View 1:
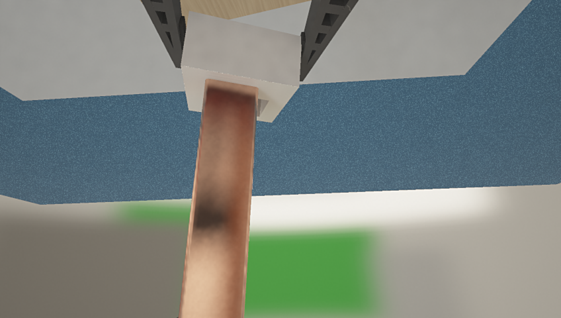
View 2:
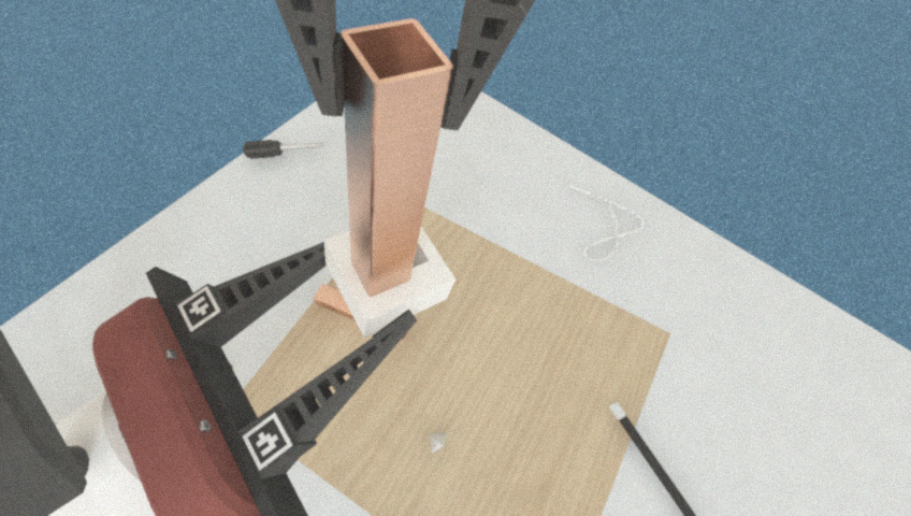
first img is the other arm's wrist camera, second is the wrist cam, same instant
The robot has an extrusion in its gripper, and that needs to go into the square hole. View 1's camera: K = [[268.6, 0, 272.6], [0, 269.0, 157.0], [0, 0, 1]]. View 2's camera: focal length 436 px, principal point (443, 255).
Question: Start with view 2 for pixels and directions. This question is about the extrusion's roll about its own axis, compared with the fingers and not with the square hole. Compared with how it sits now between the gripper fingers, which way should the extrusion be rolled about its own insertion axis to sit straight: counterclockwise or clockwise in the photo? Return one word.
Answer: clockwise
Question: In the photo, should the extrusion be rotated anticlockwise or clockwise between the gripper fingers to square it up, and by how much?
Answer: It should be rotated 29° clockwise between the fingers.
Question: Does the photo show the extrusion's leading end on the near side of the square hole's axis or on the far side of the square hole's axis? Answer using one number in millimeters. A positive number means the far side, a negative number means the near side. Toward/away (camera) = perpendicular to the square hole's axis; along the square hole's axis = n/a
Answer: -11.7
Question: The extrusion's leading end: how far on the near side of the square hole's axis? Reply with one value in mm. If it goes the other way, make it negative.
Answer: +11.7
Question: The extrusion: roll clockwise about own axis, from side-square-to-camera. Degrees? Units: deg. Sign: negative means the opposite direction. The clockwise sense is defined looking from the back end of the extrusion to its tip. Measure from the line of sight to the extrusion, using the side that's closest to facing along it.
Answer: -29
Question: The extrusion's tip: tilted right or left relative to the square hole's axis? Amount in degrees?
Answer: right, 2°
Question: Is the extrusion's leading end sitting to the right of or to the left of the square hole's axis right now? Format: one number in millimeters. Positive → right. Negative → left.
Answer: -5.9
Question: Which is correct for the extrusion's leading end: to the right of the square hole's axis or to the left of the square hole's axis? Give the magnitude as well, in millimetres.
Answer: left, 5.9 mm
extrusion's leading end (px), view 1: (229, 94)
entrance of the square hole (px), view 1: (241, 105)
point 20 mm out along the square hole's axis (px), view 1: (236, 148)
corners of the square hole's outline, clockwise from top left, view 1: (218, 92), (269, 100), (259, 116), (216, 110)
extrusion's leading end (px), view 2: (380, 270)
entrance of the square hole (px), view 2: (397, 250)
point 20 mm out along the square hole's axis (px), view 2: (402, 225)
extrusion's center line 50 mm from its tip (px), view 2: (385, 198)
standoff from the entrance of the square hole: 0.6 mm
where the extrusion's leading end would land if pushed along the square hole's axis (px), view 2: (380, 270)
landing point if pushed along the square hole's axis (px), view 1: (230, 92)
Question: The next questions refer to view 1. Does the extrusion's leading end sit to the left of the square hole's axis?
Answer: yes
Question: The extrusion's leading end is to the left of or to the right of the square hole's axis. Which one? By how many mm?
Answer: left, 5.2 mm
